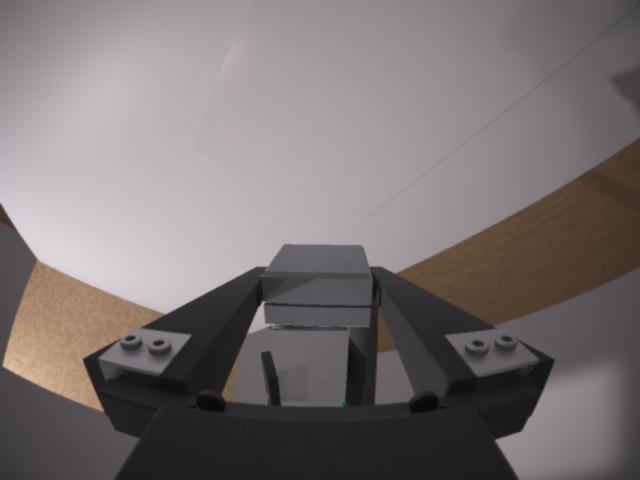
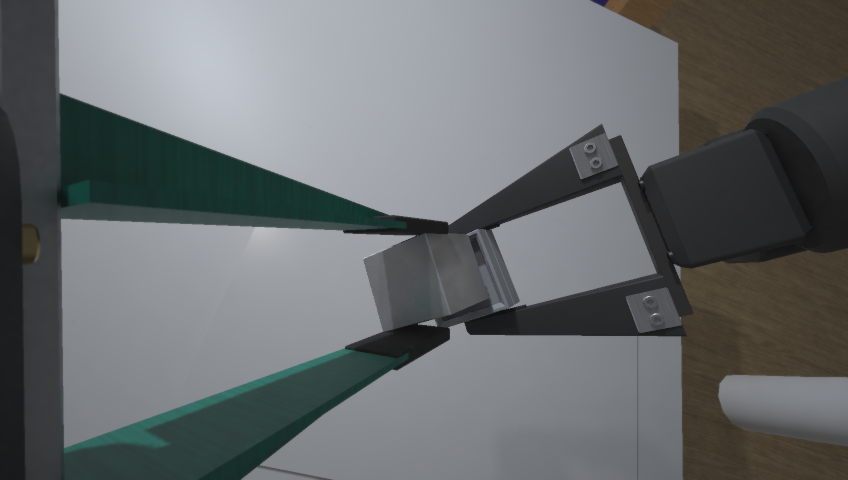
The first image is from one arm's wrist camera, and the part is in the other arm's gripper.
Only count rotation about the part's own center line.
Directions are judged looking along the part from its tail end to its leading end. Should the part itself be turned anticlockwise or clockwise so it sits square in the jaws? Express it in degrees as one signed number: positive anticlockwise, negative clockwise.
-18
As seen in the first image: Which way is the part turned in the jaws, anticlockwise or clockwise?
Clockwise
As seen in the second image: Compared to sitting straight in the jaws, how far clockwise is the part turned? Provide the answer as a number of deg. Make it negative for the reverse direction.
-18
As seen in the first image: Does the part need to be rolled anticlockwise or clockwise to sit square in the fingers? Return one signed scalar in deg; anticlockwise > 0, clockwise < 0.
18
